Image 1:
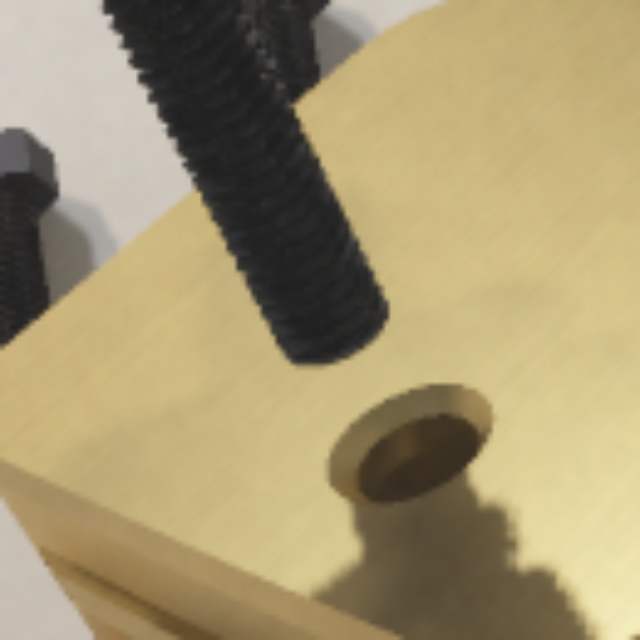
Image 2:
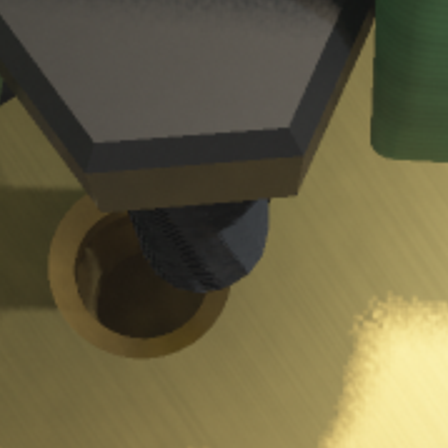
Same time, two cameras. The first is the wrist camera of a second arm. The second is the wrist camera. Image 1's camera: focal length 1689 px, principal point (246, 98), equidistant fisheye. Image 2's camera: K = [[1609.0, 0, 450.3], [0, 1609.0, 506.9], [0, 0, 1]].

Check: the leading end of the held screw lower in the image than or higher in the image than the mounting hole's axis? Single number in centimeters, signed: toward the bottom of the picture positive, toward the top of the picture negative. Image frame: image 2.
-0.16
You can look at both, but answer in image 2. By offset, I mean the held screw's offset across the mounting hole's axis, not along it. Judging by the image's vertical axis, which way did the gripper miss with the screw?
Up
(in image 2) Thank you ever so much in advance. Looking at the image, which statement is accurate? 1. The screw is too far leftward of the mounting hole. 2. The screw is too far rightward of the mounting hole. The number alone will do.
2
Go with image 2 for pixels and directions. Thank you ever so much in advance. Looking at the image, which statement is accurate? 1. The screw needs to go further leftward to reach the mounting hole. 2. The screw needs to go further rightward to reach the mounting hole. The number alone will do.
1
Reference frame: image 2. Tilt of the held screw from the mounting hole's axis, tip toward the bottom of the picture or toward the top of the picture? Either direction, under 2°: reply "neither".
neither
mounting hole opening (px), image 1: (409, 442)
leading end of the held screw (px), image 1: (337, 331)
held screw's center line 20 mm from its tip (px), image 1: (235, 131)
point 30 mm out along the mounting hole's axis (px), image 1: (260, 143)
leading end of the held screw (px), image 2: (202, 229)
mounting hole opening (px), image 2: (141, 268)
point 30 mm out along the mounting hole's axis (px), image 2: (113, 192)
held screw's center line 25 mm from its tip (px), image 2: (193, 153)
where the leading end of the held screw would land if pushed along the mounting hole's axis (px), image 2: (204, 250)
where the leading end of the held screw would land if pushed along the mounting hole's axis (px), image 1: (380, 417)
